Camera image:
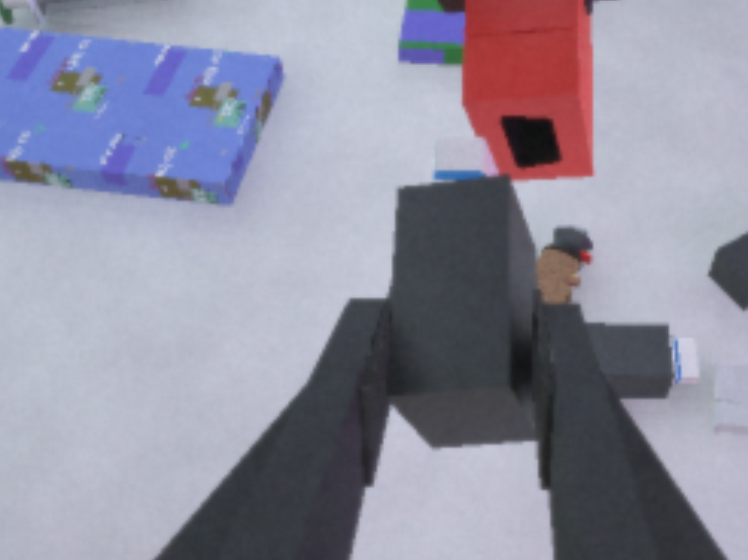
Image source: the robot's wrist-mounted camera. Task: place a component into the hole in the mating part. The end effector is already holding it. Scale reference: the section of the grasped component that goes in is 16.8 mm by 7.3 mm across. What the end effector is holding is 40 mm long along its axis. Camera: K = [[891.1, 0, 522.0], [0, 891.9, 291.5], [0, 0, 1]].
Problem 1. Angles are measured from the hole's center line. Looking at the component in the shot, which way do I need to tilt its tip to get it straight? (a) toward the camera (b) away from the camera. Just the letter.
a
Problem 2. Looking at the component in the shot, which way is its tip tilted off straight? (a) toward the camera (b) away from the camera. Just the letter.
b
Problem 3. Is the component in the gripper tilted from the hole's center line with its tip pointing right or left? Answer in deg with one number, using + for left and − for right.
1
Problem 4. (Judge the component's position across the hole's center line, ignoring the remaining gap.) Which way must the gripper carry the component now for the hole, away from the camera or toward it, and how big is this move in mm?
Away from the camera, 2.6 mm.
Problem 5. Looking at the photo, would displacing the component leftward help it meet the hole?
No
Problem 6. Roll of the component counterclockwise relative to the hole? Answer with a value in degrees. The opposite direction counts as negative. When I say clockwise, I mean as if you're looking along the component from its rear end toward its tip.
2
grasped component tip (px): (472, 166)
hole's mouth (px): (532, 142)
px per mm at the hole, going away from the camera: 3.1
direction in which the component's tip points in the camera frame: [-0.01, -0.88, 0.47]
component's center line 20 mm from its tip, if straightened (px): (467, 291)
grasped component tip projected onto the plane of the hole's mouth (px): (473, 132)
